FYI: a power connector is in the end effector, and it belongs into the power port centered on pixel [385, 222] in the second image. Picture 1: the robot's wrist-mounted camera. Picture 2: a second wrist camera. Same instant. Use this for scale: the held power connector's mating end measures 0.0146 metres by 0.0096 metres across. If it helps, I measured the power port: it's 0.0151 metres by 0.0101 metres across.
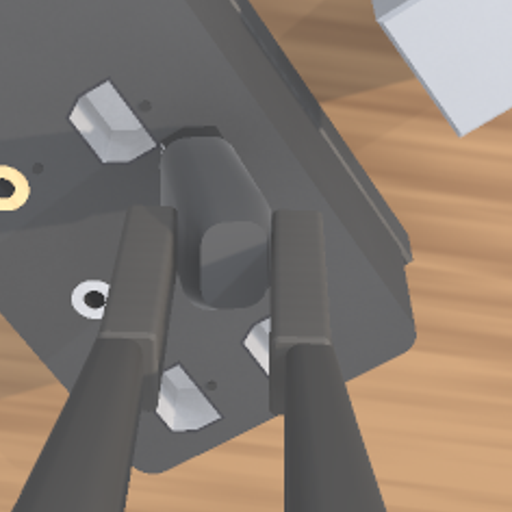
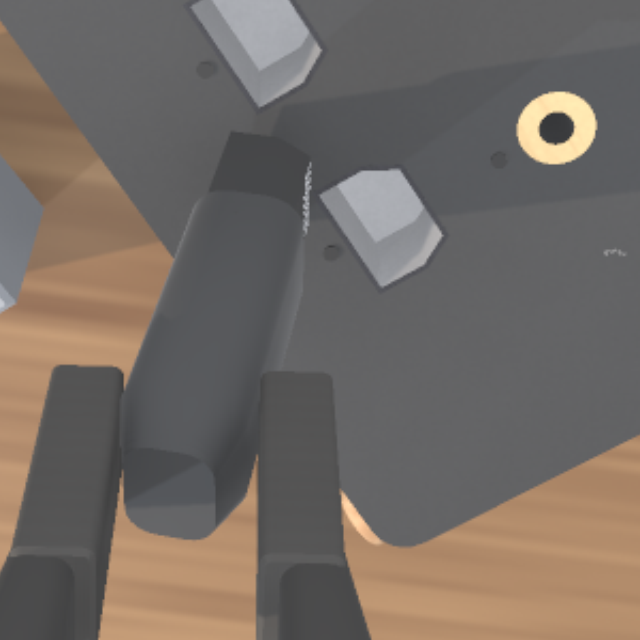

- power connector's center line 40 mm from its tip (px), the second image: (190, 428)
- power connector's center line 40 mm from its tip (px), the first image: (224, 243)

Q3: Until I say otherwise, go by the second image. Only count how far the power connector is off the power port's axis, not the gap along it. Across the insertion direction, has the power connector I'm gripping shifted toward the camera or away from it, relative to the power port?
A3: It has shifted toward the camera.

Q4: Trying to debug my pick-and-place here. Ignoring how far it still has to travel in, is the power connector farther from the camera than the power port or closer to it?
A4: Closer

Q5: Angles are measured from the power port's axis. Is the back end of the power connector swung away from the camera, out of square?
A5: Yes

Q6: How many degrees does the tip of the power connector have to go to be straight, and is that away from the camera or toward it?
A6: 12°, away from the camera
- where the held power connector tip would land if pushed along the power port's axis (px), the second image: (270, 174)
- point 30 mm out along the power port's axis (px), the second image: (405, 350)
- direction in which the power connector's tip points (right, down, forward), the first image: [-0.20, -0.14, 0.97]
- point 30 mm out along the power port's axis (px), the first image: (82, 218)
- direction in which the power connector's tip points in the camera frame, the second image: [0.21, -0.56, 0.80]

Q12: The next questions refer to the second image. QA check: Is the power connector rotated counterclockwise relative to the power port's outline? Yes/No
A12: No

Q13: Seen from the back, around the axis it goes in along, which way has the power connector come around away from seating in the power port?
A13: Clockwise

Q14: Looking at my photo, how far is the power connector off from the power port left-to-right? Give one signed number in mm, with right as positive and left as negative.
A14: -13.5 mm

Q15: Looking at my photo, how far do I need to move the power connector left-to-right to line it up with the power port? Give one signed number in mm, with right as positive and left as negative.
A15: +13.5 mm
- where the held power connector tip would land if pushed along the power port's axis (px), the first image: (189, 159)
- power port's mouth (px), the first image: (109, 127)

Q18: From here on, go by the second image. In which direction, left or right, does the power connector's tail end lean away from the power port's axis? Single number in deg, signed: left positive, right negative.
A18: +13

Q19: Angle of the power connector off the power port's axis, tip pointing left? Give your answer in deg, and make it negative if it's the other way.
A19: -13
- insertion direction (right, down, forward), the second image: [0.01, -0.37, 0.93]
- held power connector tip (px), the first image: (188, 166)
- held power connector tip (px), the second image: (270, 183)
